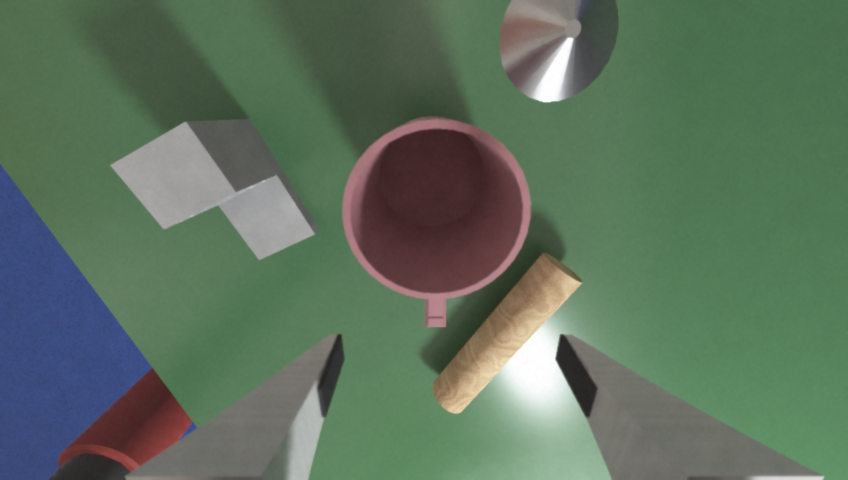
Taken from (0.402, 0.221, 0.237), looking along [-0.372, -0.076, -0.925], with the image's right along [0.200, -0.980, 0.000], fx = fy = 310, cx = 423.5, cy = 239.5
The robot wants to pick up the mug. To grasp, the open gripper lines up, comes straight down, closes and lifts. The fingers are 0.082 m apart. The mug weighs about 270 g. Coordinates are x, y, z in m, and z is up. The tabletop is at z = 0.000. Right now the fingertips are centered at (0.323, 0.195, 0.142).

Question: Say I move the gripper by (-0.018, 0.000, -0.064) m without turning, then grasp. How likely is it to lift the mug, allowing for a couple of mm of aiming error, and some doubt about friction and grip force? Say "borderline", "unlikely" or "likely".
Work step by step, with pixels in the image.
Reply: Open fingertips: (365, 295) and (503, 295)
Their height above the table: 0.079 m
Way in: clear.
The fingers overlap it by 0.013 m from their tips.
Width at the pads: 0.011 m
Once gripped, the pads press on it head-on.
Weight: about 270 g
Center of mass: (433, 199), 0.052 m horizontally from the middle of where it's gripped
The pads can hold that.
Answer: likely

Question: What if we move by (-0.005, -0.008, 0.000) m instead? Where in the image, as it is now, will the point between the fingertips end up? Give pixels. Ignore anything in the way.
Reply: (468, 359)

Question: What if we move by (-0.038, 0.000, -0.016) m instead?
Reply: (429, 384)
